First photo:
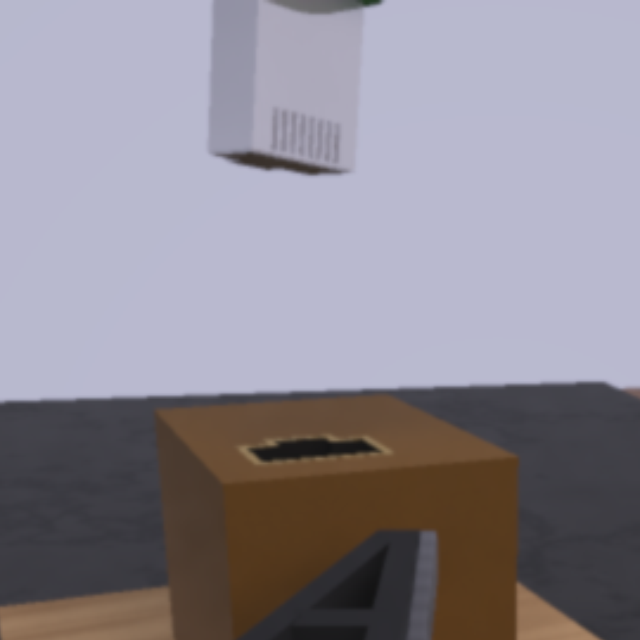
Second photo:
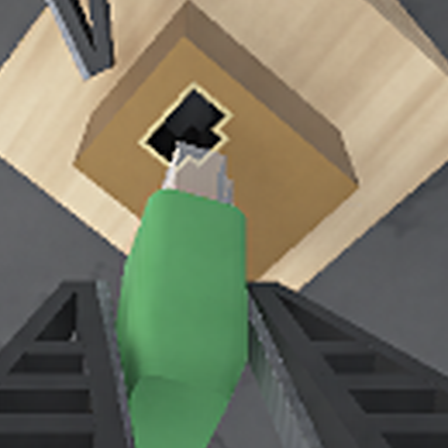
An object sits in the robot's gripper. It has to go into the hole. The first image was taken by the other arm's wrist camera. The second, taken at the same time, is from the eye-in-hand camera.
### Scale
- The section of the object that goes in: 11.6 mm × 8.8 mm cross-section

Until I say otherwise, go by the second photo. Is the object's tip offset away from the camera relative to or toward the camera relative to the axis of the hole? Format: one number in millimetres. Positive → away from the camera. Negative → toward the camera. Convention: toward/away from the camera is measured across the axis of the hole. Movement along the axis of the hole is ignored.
-1.5

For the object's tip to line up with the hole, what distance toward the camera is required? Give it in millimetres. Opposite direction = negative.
-1.5

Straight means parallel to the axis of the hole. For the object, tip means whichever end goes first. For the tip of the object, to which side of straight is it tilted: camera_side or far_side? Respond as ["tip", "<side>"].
["tip", "camera_side"]

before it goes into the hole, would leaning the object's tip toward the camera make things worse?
yes

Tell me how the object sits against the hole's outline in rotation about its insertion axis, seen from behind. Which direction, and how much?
Counterclockwise, 23.5 degrees

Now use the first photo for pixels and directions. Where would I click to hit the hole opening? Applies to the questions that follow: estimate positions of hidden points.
(314, 450)

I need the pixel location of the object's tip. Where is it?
(282, 164)

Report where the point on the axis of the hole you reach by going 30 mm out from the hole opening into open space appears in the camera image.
(301, 126)

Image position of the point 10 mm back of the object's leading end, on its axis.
(287, 47)

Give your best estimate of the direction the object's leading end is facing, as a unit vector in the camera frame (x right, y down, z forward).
[-0.08, 0.98, 0.19]

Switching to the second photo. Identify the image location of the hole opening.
(184, 128)

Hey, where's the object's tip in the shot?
(188, 183)

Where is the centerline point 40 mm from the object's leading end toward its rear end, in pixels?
(172, 379)

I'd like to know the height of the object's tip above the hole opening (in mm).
26.7 mm

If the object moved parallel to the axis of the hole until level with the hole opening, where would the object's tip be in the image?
(192, 120)

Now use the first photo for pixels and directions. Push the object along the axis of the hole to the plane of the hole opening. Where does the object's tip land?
(296, 451)

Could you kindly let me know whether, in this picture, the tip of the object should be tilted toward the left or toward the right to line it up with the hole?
The tip should be tilted toward the right.

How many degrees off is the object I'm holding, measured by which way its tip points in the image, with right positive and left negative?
-5.4°
